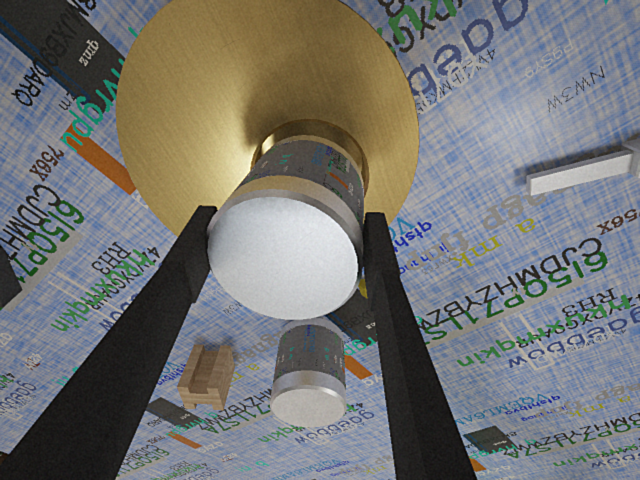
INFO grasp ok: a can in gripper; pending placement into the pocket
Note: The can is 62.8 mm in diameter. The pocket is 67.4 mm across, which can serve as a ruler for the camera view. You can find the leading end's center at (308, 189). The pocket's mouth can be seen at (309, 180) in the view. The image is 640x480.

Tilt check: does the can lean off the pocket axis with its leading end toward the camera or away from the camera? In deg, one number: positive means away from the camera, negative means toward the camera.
+1.1
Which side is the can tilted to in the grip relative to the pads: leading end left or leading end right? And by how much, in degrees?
right, 5.6°
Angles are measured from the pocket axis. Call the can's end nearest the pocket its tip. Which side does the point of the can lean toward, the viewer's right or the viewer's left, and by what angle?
The viewer's right, 5.6°
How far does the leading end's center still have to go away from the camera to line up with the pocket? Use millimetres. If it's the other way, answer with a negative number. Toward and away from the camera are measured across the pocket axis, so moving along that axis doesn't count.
-0.7
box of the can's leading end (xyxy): [258, 138, 360, 233]
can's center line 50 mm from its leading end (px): (291, 236)
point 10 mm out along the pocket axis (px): (308, 187)
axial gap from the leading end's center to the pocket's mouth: 11.6 mm
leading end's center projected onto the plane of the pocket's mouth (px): (309, 181)
